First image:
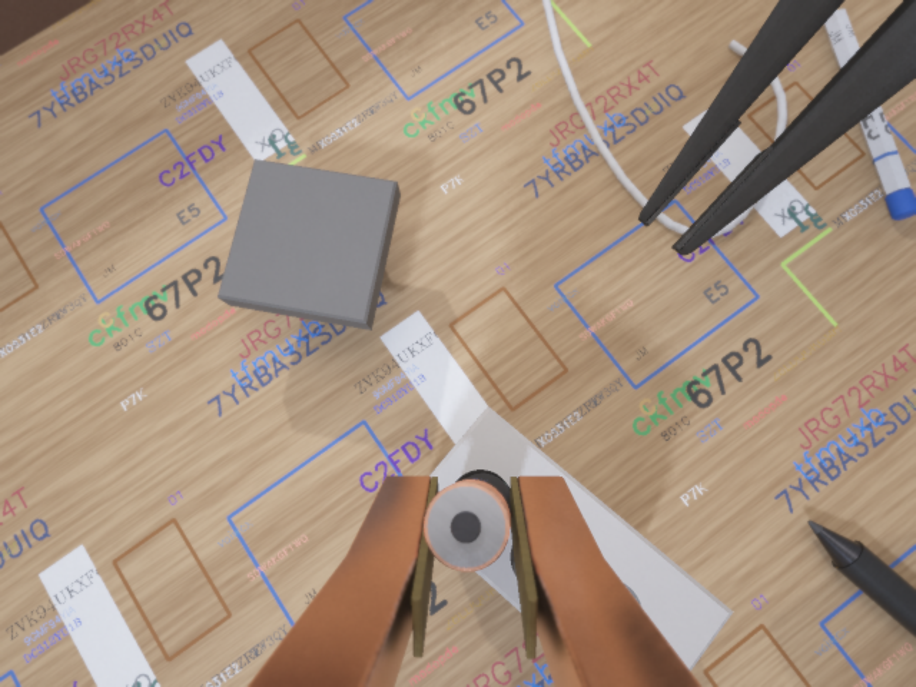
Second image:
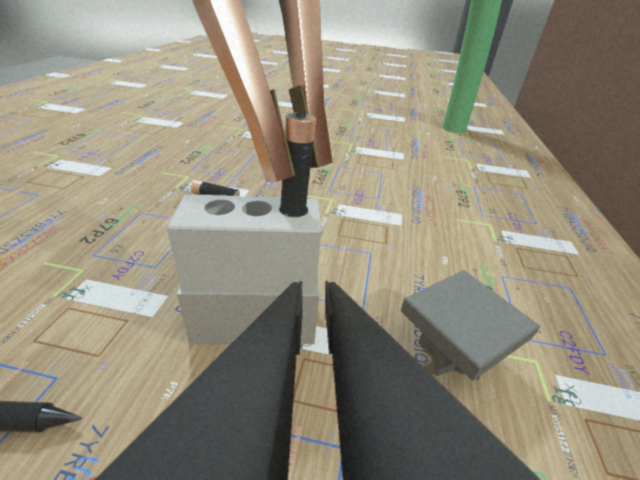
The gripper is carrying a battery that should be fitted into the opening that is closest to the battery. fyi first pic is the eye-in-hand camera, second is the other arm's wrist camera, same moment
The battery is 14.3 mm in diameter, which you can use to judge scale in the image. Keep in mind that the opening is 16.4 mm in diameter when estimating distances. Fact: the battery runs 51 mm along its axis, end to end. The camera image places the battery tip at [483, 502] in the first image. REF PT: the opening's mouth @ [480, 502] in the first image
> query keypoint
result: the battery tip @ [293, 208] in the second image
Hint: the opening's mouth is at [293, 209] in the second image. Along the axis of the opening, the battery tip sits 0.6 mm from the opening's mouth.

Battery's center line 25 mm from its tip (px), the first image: [476, 512]
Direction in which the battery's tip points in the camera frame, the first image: [0.10, 0.18, 0.98]
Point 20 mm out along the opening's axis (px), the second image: [294, 176]
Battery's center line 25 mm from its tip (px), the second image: [296, 166]
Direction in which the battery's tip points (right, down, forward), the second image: [-0.12, 0.83, 0.55]
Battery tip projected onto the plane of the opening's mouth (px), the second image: [293, 209]
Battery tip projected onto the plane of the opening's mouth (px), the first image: [483, 502]
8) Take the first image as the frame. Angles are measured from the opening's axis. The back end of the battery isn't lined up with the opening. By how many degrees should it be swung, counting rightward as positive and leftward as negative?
+4°
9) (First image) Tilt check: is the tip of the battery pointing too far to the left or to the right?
right
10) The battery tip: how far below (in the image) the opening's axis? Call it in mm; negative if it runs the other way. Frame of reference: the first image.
-0.1
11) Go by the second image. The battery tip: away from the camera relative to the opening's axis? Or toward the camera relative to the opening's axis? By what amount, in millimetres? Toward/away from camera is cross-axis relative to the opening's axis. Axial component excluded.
0.5 mm toward
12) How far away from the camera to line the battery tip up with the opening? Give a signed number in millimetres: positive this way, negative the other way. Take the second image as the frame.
0.5
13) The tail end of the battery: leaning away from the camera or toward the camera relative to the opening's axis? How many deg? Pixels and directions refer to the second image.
3 degrees away
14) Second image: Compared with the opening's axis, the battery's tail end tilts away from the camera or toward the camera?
Away
